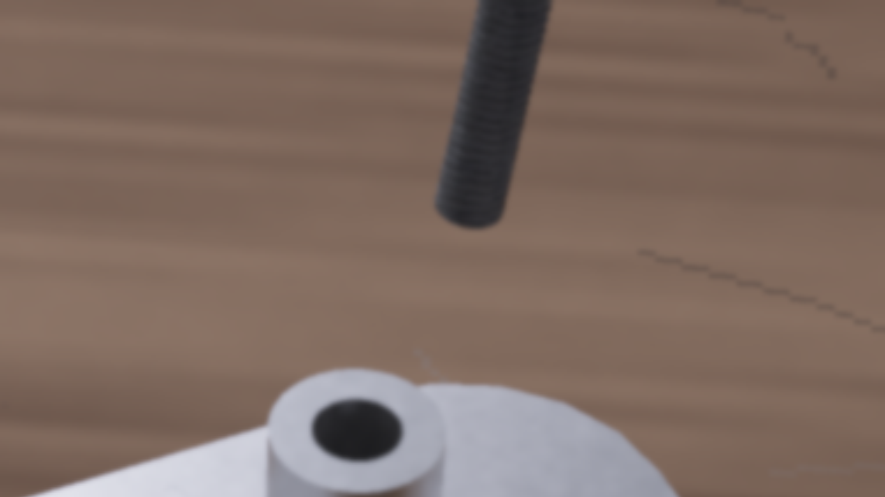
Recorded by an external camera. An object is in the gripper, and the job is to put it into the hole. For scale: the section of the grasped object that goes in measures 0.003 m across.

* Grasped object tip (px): (468, 209)
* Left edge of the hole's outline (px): (310, 427)
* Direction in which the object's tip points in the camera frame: [-0.15, 0.74, 0.65]
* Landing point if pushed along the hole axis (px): (457, 360)
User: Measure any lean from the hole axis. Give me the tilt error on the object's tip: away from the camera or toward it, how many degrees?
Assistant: Toward the camera, 5°
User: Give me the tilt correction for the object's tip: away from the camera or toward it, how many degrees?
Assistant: Away from the camera, 5°
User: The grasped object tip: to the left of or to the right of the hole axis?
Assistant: Right
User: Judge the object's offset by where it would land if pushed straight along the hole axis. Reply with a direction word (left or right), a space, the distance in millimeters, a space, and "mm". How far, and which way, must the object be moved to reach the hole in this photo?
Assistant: left 4 mm
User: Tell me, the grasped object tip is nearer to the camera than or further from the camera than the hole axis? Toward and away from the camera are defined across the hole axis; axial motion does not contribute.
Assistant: Further
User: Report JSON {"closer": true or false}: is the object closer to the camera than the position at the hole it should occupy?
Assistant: {"closer": false}
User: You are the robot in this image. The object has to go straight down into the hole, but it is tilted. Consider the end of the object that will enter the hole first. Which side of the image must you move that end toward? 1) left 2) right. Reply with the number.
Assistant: 2
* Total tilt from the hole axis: 9°
